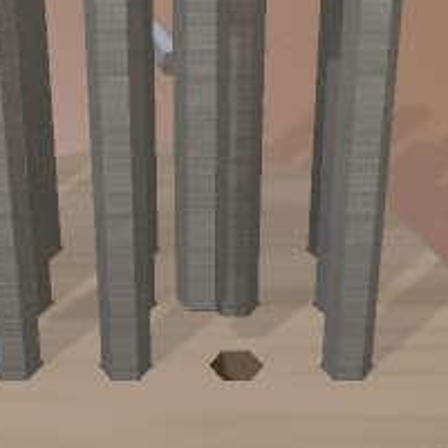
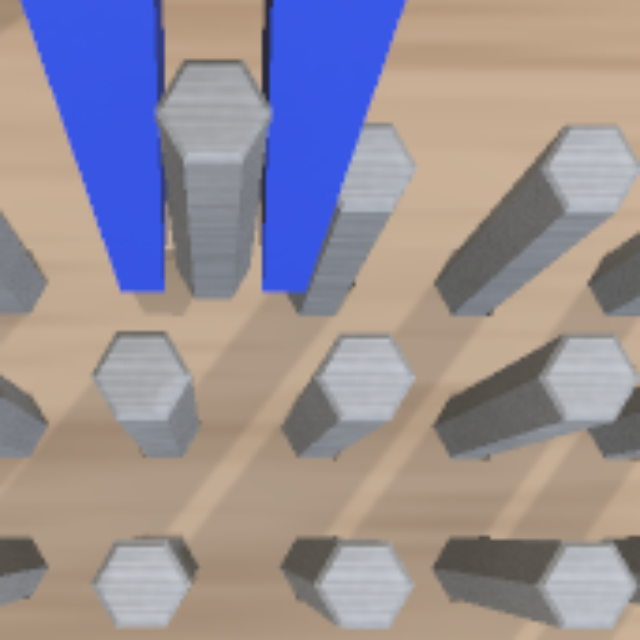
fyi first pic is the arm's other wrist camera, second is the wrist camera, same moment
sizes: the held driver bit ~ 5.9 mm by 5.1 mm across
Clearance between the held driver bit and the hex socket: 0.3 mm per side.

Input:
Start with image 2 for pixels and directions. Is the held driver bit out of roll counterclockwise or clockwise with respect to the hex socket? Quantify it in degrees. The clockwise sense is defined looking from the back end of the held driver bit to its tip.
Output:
0 degrees
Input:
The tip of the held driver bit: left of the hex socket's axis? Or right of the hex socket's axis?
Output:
right
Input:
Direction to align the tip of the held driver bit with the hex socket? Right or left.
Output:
left
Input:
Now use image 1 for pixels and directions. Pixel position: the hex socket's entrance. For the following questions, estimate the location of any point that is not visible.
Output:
(236, 365)
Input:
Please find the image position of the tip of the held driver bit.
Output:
(201, 299)
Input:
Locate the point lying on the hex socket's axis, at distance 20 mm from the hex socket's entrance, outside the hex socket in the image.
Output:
(239, 223)
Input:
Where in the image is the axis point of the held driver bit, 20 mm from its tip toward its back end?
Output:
(201, 147)
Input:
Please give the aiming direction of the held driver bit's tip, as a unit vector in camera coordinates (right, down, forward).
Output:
[0.00, 0.86, 0.50]
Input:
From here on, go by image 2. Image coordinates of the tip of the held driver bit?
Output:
(213, 268)
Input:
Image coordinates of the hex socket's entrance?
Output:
(164, 282)
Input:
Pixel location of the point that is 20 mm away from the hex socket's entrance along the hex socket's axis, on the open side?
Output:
(158, 251)
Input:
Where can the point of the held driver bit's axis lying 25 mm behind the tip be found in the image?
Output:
(213, 223)
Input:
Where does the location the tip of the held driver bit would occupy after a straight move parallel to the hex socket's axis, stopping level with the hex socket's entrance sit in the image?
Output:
(213, 282)
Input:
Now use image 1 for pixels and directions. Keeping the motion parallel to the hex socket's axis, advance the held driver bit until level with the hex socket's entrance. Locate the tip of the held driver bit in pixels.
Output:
(201, 365)
